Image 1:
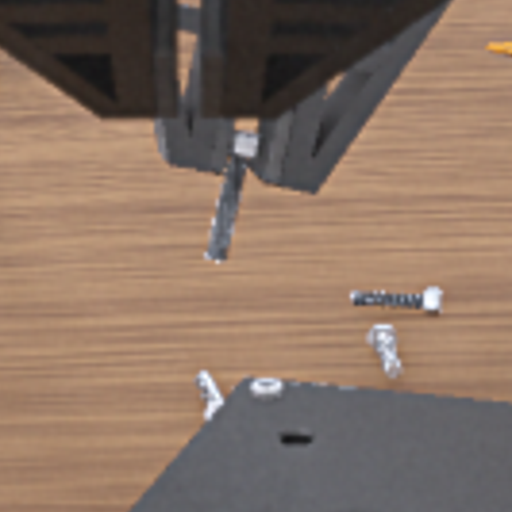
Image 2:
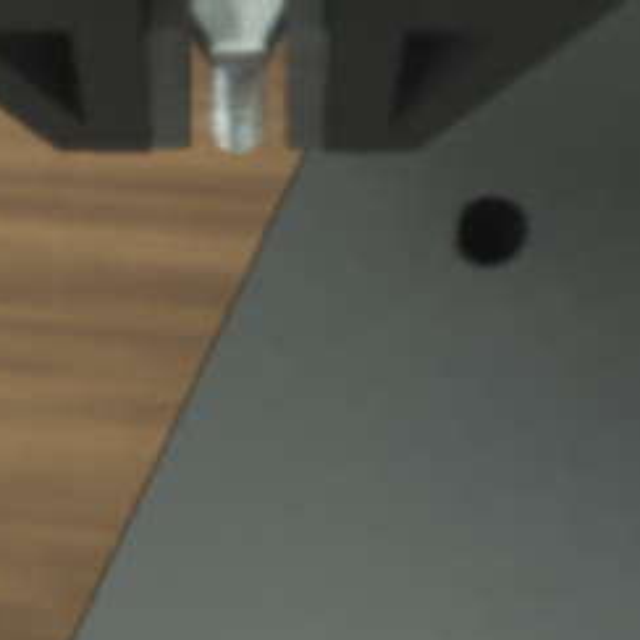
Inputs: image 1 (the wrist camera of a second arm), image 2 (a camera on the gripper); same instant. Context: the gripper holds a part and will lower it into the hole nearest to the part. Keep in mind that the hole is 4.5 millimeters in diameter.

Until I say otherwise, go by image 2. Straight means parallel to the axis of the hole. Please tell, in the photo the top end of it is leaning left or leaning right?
right

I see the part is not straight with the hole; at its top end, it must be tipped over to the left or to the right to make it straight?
It must be tipped to the left.

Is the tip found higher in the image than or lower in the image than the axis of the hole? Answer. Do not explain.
Higher

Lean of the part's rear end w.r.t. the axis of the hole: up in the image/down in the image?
Up
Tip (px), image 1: (216, 259)
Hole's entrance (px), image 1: (296, 437)
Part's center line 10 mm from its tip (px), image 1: (233, 183)
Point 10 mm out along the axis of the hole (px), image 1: (294, 368)
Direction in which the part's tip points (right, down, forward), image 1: [-0.21, 0.94, 0.28]
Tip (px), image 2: (236, 128)
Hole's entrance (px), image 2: (489, 228)
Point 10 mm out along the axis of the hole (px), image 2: (457, 193)
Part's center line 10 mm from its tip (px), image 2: (236, 58)
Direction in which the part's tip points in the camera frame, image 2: [0.00, 0.16, 0.99]
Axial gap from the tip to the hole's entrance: 25.8 mm
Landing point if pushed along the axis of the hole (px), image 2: (346, 225)
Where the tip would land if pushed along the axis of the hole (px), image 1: (225, 441)

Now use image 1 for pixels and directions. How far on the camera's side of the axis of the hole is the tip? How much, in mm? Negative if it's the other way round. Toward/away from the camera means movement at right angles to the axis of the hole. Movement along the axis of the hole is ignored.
0.5

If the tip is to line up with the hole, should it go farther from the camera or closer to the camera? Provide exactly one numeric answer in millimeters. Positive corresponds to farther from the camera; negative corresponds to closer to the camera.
0.5

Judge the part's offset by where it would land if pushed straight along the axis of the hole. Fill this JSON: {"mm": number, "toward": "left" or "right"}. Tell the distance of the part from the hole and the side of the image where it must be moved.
{"mm": 9.5, "toward": "right"}
